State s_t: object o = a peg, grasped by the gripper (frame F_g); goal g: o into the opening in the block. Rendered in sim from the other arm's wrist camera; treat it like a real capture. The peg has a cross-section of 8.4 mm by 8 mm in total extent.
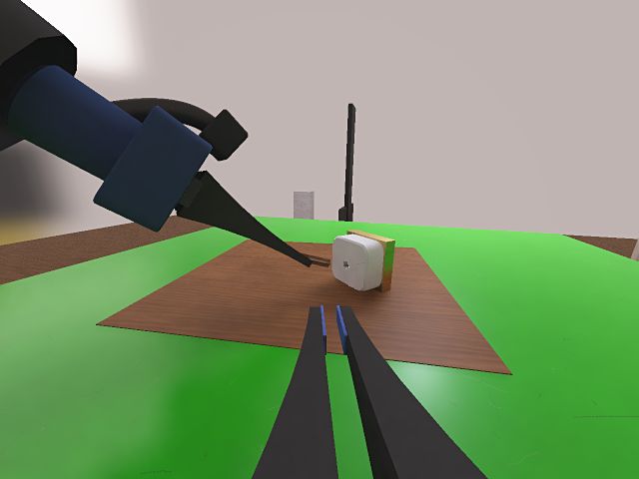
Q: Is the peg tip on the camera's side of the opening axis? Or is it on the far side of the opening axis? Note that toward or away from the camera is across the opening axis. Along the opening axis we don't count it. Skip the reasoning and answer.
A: Far side

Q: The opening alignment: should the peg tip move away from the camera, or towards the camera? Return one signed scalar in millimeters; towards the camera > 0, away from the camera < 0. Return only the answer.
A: 9
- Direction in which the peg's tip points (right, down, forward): [0.78, 0.20, 0.59]
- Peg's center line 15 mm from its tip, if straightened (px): (316, 265)
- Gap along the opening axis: 14 mm
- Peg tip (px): (328, 263)

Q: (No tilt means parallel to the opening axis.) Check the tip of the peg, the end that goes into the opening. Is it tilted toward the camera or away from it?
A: Away from it
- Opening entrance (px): (345, 265)

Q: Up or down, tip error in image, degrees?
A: Down 18°

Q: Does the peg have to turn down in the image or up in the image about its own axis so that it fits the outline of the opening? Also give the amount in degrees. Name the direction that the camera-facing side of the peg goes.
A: Unclear from this view: probably between 31 degrees up and 17 degrees down. A closer look or another angle would help.
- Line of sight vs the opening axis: 53 degrees
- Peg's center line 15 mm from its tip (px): (317, 260)
